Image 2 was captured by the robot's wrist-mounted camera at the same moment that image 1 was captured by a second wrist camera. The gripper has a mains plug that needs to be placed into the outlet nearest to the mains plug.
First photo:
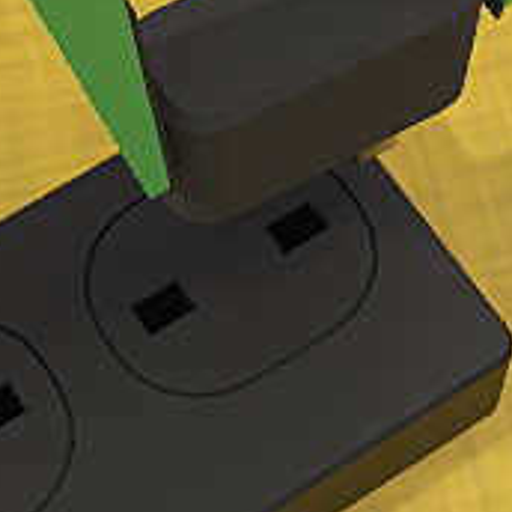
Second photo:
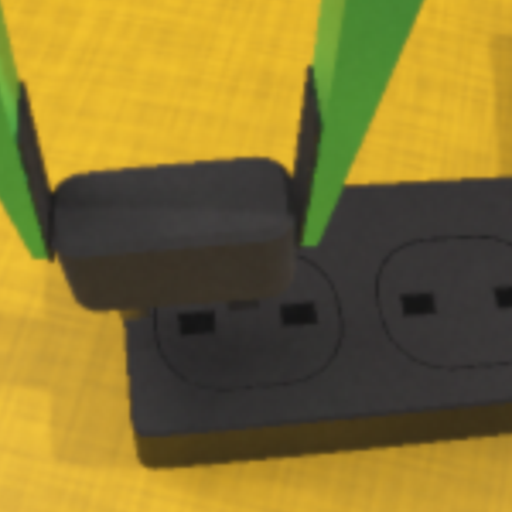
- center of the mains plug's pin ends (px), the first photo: [300, 181]
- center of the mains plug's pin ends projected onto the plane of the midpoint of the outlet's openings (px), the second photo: [189, 327]
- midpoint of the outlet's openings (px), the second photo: [248, 317]
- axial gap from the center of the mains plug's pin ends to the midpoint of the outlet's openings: 10.1 mm
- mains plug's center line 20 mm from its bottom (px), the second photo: [180, 258]
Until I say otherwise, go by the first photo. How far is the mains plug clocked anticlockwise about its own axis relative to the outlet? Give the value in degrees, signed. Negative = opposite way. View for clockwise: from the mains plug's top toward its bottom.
-2
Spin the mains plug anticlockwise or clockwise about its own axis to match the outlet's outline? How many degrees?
2° anticlockwise
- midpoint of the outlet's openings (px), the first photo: [230, 265]
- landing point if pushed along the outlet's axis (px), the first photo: [302, 213]
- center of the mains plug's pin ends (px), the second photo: [189, 306]
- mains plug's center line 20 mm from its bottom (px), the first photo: [304, 101]
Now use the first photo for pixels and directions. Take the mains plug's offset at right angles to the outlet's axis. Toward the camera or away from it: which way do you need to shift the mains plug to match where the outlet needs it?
Toward
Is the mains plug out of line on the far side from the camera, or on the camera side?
On the far side from the camera, 6.6 mm.
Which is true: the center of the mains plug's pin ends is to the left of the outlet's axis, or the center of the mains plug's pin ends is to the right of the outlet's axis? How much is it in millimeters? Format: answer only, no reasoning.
11.0 mm right
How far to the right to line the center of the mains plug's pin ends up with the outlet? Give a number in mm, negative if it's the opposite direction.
-11.0
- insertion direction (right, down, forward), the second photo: [0.03, 0.39, 0.92]
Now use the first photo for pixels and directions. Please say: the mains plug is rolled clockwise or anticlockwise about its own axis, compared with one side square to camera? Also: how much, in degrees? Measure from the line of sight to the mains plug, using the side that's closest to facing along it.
33° anticlockwise
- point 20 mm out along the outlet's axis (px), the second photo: [252, 272]
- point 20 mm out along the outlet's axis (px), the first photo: [218, 202]
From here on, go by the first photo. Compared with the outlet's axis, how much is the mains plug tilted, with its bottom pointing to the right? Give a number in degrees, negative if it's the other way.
-4
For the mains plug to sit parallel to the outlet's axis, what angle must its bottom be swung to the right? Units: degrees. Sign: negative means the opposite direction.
4
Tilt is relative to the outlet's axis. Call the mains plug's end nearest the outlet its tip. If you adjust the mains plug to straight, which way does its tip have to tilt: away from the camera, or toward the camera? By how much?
Away from the camera, 2 degrees
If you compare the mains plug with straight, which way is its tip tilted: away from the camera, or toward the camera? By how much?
Toward the camera, 2 degrees
